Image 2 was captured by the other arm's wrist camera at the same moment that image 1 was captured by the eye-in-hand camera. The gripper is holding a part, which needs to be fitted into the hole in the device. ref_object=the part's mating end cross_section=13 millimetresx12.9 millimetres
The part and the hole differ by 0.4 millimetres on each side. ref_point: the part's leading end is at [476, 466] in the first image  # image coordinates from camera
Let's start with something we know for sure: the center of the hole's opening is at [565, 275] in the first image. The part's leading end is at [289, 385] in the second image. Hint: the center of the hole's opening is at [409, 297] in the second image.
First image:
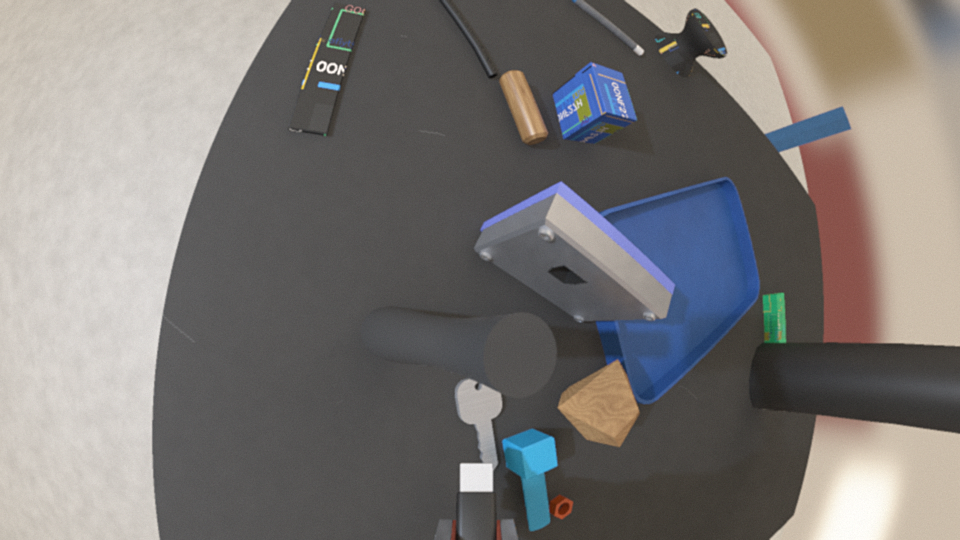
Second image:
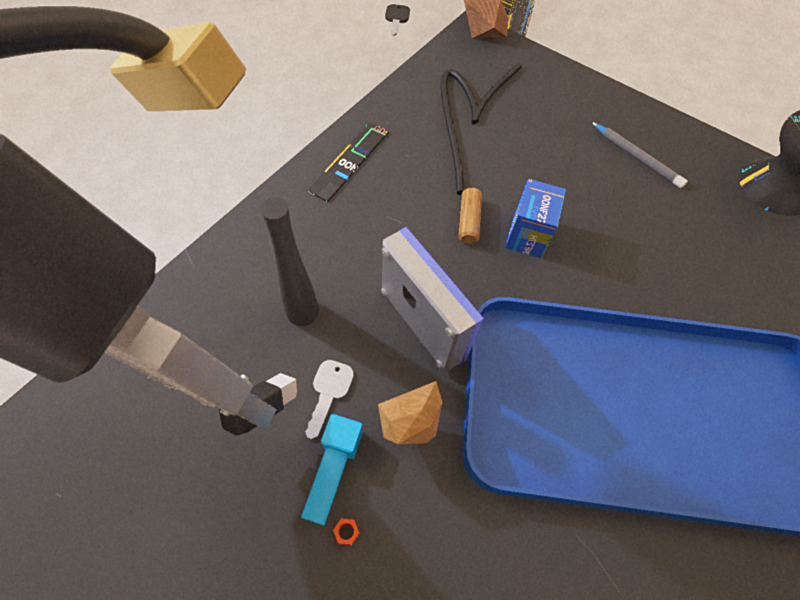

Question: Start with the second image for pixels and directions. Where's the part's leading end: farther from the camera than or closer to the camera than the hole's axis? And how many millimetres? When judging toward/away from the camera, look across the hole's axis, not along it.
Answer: Farther, 8 mm
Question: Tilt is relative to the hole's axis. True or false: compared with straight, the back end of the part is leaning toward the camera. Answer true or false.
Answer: true
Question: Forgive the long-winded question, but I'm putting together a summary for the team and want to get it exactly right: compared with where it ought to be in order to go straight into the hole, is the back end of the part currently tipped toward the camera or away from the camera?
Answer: Toward
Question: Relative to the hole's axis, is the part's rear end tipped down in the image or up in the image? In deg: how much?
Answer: Up, 0.7°
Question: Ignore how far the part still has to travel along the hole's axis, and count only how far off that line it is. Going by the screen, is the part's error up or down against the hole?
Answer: The error is down on the screen.
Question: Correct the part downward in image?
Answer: No
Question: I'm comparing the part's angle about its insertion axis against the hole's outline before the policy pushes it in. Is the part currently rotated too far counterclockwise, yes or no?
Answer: Yes.
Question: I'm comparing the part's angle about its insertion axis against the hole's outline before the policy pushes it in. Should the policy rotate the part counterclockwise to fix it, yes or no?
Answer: No.
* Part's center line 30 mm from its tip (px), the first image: [476, 533]
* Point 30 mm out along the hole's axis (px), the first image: [540, 337]
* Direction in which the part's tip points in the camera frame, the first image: [0.00, -0.77, 0.64]
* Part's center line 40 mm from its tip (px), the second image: [235, 417]
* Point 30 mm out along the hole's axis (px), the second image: [369, 321]
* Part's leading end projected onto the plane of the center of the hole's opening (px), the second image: [412, 311]
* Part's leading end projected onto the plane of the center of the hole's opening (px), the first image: [558, 283]
